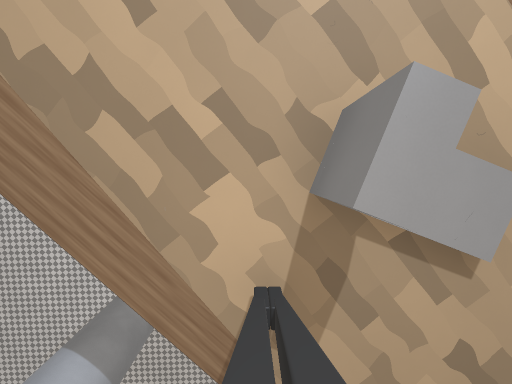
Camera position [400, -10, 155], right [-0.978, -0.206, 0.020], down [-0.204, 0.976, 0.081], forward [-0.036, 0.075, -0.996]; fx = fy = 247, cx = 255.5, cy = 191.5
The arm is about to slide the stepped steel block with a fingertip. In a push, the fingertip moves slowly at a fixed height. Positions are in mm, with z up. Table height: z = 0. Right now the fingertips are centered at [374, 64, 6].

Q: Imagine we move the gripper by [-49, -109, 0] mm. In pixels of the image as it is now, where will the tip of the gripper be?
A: [384, 139]

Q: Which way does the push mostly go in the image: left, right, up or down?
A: up

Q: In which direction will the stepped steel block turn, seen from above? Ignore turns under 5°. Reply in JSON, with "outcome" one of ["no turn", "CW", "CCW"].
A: {"outcome": "CW"}
